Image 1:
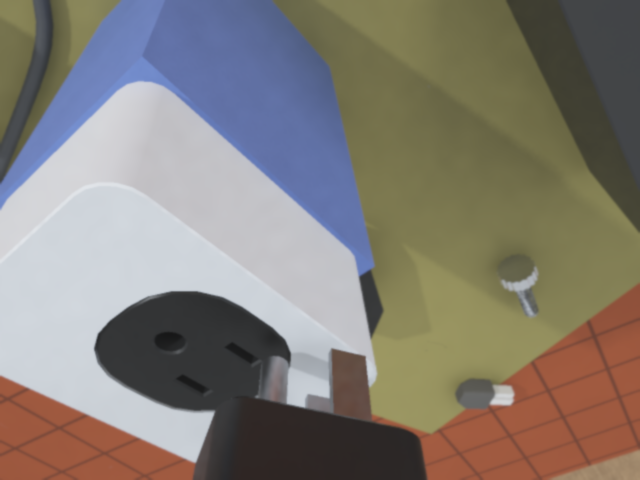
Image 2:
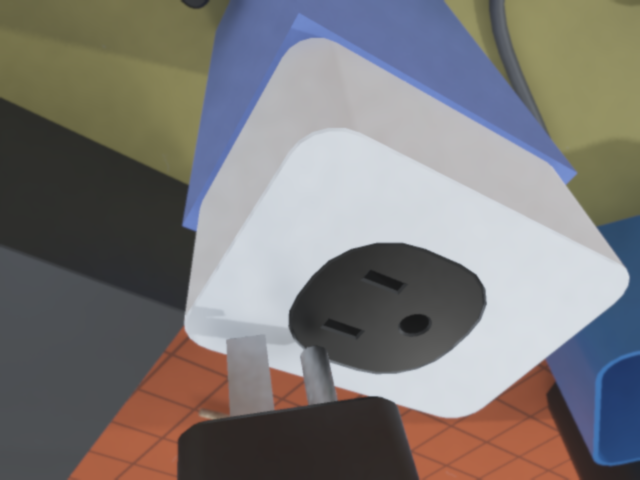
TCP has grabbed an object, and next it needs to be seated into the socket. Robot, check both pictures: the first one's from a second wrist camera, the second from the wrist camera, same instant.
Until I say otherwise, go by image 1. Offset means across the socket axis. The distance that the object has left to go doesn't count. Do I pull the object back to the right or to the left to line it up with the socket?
left

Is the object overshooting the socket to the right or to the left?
right

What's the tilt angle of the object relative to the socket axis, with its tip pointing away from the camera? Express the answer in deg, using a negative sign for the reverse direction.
+4

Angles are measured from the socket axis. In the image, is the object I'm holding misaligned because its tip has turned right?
Yes

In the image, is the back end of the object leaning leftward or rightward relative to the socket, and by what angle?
Leftward, 4°

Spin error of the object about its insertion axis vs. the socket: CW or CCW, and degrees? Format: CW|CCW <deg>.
CCW 31

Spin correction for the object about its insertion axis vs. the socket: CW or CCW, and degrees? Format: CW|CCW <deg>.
CW 31
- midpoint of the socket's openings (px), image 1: x=195, y=358
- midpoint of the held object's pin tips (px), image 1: x=307, y=370
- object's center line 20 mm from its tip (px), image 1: x=306, y=476
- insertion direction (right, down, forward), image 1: [-0.08, -0.64, 0.76]
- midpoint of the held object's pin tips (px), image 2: x=279, y=356
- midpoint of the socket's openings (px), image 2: x=387, y=315
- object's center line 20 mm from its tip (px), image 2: x=294, y=470
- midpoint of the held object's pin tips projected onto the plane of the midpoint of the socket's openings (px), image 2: x=278, y=342
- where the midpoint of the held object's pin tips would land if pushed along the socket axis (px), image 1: x=305, y=356
